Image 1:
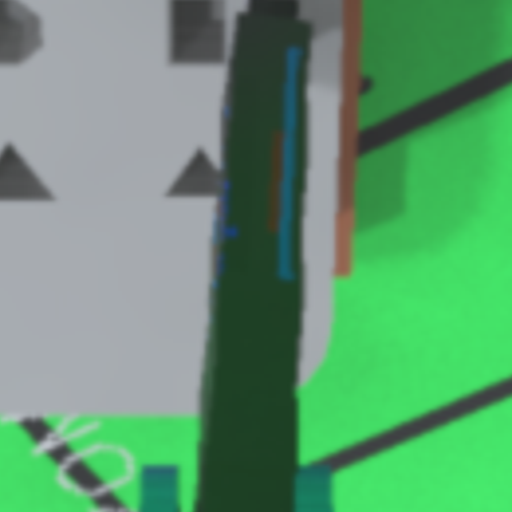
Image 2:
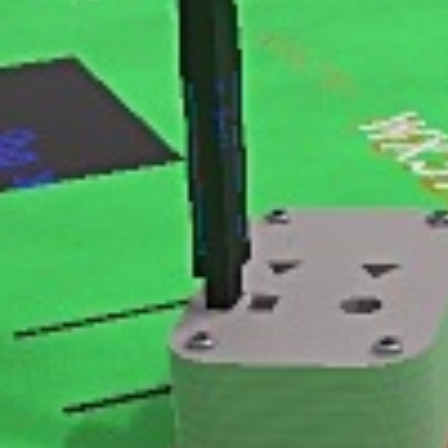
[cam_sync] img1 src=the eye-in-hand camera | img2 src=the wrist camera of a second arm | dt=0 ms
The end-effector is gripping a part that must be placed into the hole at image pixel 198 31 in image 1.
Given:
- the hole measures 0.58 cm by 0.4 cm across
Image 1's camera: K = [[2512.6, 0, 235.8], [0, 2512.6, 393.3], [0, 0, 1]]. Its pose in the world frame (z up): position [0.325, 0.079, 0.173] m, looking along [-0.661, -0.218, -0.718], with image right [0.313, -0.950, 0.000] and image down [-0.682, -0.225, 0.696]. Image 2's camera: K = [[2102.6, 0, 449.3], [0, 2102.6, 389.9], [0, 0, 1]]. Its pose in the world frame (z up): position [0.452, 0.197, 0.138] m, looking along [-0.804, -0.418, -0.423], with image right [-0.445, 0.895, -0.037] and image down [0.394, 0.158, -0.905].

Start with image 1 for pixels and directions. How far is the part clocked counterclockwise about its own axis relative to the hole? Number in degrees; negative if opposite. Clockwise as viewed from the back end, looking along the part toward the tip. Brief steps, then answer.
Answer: Across its tip, its midline runs from (244, 21) to (293, 27)
Matched to the hole, that would run from (243, 23) to (293, 24)
So it's rolled about 7° clockwise
So: -7

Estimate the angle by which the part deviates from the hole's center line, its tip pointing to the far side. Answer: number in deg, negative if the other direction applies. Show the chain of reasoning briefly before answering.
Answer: If it were straight, the part would be seen about 36° from end-on
It's seen about 33° from end-on
Its back end leans 36 - 33 = 3° to the near side, so its tip points to the far side
So: 3

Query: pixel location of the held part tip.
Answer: (268, 24)

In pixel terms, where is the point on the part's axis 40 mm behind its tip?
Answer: (248, 399)

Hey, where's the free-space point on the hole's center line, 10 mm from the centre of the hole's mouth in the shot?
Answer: (197, 118)

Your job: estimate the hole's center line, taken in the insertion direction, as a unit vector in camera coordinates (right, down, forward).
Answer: [0.00, -0.70, 0.72]

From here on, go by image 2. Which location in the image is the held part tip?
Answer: (224, 302)

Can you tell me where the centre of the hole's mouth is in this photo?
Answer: (261, 303)

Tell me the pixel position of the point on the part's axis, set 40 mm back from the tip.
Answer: (208, 25)

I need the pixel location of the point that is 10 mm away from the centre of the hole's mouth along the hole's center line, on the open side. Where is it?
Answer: (255, 236)

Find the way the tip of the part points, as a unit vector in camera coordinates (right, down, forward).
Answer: [0.00, 0.89, 0.46]

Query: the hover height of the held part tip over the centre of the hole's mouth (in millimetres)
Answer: 0.3 mm

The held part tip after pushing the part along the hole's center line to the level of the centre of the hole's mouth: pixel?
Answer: (224, 304)

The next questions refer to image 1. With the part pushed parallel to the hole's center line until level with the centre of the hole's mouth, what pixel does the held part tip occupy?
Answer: (268, 21)
